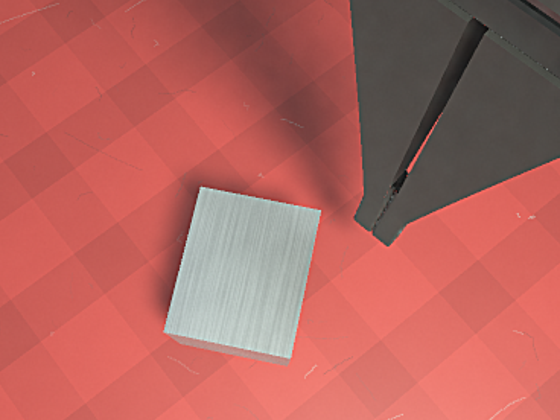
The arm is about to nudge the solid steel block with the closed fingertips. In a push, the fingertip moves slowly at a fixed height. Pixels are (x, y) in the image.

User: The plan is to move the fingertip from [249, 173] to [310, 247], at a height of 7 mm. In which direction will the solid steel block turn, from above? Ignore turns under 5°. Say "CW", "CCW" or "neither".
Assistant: CW

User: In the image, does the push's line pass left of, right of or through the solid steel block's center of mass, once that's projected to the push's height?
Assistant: Right of it

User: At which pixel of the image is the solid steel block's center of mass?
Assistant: [246, 281]

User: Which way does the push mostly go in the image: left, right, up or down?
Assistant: down
